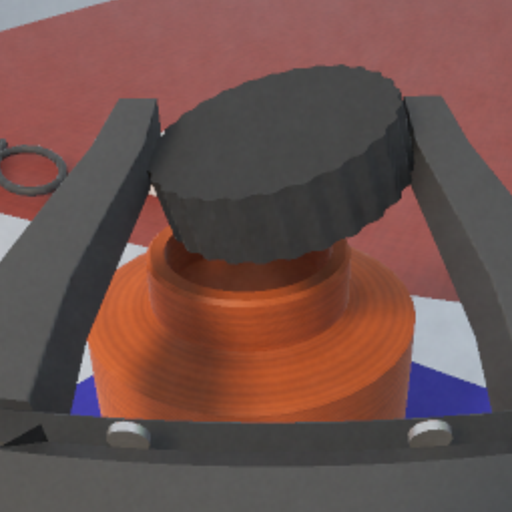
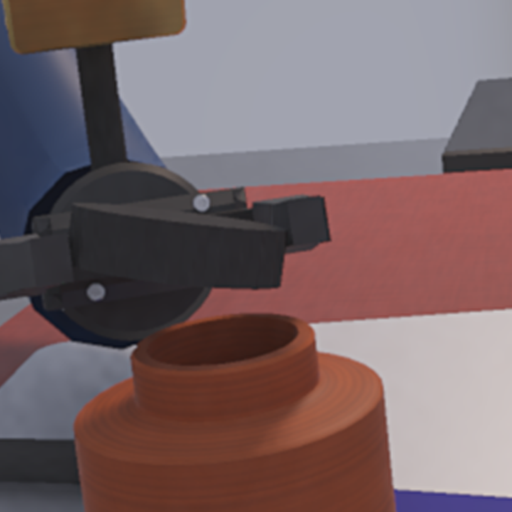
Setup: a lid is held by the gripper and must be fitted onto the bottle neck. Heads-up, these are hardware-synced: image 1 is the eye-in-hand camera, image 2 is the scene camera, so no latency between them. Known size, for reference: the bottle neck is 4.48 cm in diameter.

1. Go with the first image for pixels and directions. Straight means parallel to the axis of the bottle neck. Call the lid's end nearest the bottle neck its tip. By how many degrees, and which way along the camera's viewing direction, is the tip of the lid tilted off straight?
7° away from the camera
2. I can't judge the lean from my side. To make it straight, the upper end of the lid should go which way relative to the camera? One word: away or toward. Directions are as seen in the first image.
away
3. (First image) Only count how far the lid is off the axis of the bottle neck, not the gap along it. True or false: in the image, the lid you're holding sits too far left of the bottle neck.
False
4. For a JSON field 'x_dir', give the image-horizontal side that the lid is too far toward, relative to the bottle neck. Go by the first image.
right
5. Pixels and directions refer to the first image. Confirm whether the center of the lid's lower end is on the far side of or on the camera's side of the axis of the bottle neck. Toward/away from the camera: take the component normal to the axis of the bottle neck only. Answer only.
Camera's side
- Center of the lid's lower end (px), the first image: (290, 182)
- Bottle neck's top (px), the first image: (247, 246)
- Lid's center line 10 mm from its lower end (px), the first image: (276, 140)
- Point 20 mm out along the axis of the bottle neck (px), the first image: (245, 162)
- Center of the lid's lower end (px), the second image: (174, 273)
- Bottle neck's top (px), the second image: (223, 340)
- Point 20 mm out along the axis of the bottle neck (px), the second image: (213, 260)
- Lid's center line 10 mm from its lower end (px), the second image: (179, 232)
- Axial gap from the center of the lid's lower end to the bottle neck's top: 17 mm
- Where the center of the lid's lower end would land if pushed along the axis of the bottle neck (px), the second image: (182, 341)
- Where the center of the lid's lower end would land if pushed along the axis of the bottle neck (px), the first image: (290, 256)
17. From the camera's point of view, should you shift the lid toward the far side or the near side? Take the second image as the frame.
The near side
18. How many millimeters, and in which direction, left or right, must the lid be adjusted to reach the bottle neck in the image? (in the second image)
10 mm, right
